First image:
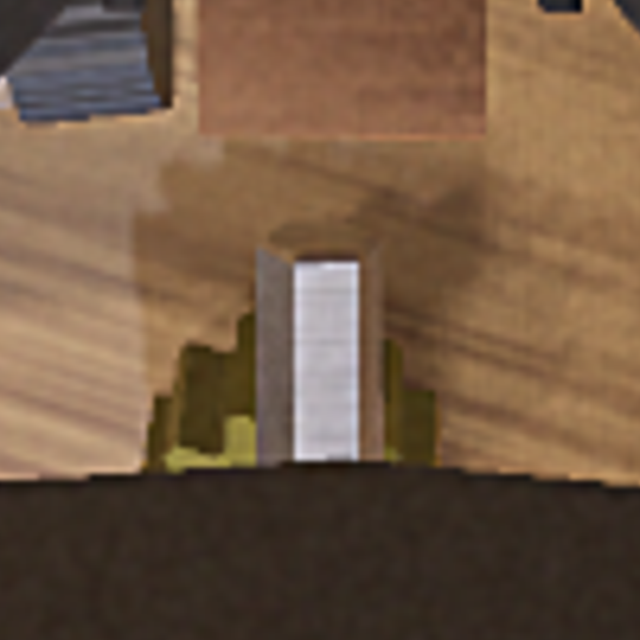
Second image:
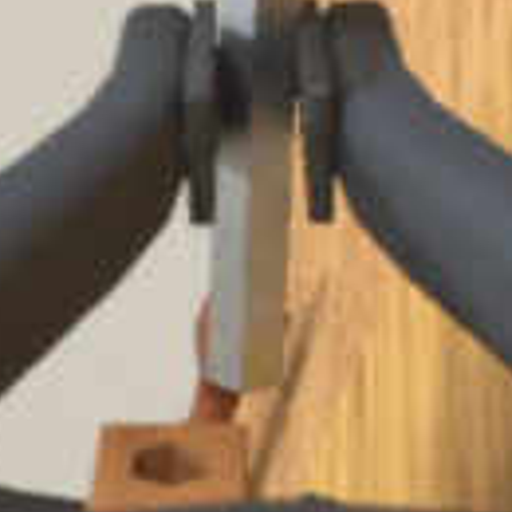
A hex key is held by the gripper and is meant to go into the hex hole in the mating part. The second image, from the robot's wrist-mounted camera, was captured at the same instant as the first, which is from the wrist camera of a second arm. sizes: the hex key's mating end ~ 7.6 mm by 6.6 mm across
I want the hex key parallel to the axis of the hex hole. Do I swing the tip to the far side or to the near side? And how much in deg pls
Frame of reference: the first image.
far side, 3 deg
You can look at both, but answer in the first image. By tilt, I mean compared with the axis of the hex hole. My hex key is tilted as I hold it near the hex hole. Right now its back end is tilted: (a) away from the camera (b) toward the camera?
a
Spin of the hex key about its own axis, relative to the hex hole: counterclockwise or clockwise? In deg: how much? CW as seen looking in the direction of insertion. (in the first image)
clockwise, 8 deg
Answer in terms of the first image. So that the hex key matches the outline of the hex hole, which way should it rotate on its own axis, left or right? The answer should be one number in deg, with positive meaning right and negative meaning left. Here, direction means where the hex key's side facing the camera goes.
-8
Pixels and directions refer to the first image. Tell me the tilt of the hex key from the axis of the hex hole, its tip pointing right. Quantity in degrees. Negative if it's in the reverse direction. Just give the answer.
0
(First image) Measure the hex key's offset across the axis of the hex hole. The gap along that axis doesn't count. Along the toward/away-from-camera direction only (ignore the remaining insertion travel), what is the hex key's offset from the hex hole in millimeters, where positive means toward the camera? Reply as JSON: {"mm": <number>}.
{"mm": -7.1}
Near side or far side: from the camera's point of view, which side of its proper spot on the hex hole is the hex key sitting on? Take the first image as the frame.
Far side
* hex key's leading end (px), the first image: (318,236)
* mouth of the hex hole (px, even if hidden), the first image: (341,106)
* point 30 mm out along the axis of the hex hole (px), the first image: (344,619)
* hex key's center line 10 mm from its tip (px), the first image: (319,397)
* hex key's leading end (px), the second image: (245,377)
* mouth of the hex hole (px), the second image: (170,463)
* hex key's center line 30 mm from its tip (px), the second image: (258,66)
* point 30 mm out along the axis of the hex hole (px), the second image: (164,164)
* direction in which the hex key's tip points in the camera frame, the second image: [-0.03, 0.97, 0.25]
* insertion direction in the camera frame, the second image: [0.02, 0.97, 0.24]
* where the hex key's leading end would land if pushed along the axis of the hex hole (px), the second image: (245,472)
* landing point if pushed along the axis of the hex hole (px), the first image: (317,75)
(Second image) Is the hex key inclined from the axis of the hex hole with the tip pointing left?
yes
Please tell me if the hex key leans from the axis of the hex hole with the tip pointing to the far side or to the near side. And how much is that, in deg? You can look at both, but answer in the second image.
0 deg
